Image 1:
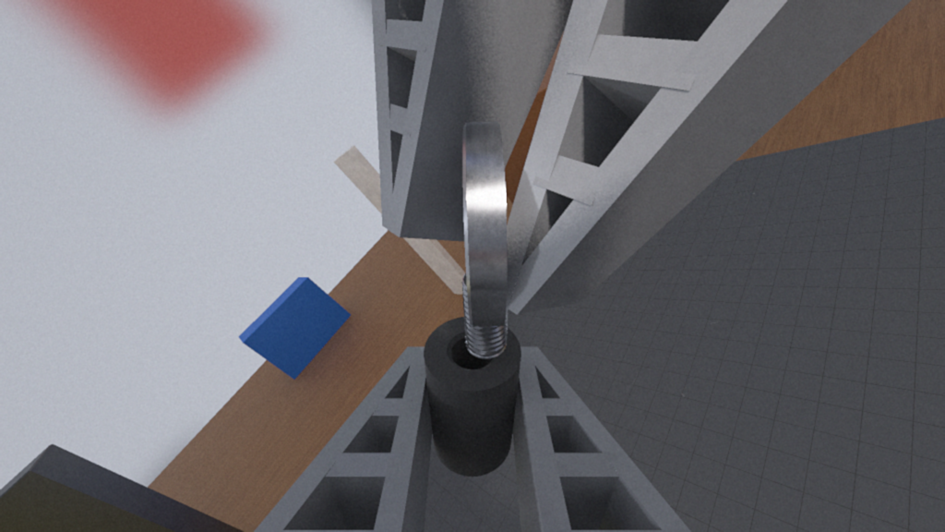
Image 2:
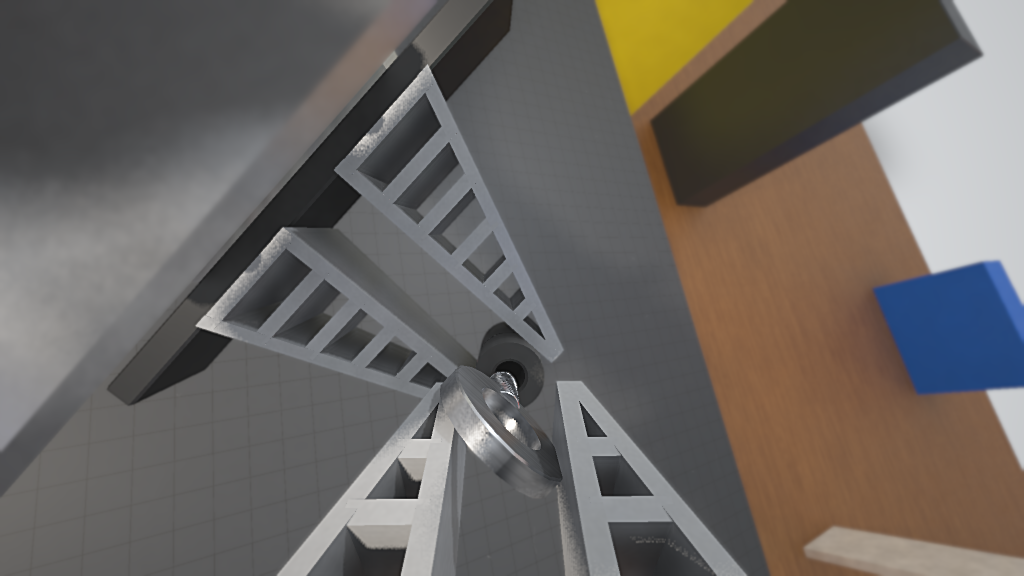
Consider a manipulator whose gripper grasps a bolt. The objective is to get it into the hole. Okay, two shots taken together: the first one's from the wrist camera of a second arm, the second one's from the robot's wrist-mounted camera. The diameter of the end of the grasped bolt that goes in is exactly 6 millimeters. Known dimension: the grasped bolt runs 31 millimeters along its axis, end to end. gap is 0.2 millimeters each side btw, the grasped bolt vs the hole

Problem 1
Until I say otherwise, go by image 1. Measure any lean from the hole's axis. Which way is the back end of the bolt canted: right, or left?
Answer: It's canted left.
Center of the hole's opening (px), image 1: [472, 349]
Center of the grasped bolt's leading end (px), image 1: [486, 344]
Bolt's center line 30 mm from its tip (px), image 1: [481, 132]
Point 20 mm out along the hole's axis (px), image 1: [472, 232]
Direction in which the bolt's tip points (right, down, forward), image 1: [0.04, 0.81, 0.58]
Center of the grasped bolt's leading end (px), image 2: [501, 385]
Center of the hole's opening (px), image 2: [509, 377]
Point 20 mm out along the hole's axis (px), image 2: [510, 419]
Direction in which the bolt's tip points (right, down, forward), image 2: [-0.04, -0.08, 1.00]
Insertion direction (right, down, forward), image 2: [-0.02, -0.10, 0.99]
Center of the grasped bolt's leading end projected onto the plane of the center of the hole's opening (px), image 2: [501, 383]
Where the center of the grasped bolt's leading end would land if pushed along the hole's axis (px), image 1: [486, 351]
